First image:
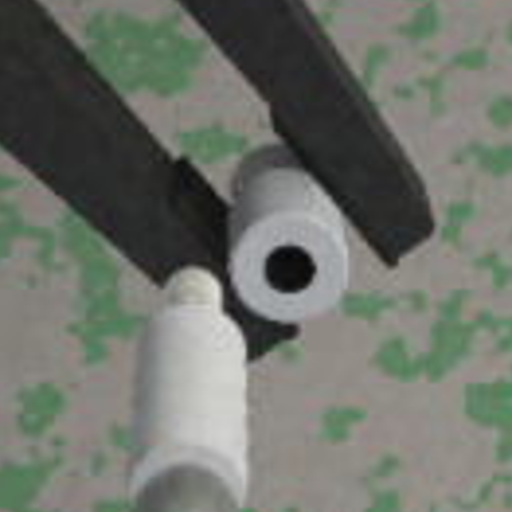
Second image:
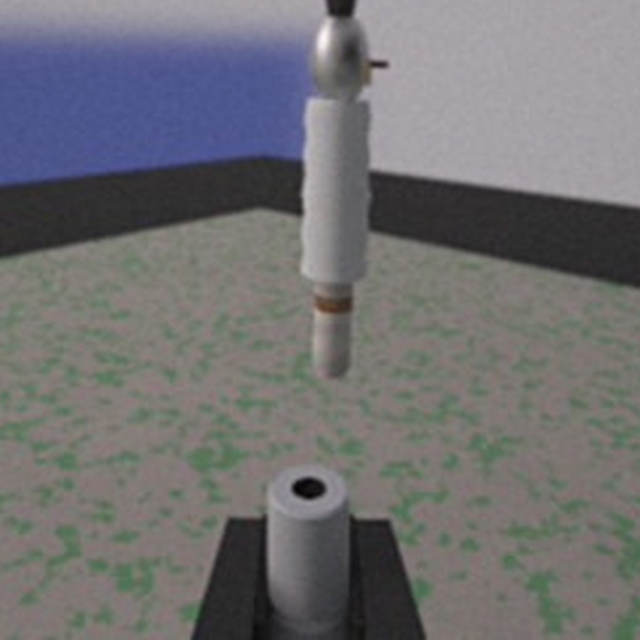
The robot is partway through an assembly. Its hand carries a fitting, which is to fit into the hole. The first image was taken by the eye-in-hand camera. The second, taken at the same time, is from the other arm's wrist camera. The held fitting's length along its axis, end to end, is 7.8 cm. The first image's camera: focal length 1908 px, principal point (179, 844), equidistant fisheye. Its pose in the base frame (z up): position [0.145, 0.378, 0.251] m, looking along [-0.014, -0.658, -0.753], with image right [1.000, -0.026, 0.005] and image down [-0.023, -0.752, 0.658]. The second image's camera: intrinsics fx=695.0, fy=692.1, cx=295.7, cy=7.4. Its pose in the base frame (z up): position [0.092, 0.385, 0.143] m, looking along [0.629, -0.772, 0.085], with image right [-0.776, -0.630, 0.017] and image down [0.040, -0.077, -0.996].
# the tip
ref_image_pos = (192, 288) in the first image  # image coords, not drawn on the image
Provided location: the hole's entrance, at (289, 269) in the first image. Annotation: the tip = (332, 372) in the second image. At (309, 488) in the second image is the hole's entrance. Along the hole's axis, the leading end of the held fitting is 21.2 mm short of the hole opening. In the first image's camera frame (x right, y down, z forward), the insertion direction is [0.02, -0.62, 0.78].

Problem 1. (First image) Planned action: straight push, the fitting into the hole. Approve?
Not yet. Swing the fitting's back end 2° towards the camera, pivoting on its tip. Move the fitting 8.6 mm right and 6.9 mm away from the camera. Then slide it straight in.
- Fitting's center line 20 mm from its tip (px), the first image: (189, 396)
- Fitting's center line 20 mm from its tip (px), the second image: (335, 213)
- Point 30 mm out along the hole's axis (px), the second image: (309, 273)
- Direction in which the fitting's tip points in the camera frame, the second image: [-0.03, 1.00, -0.06]
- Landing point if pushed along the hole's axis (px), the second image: (331, 544)
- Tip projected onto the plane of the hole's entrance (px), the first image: (194, 205)
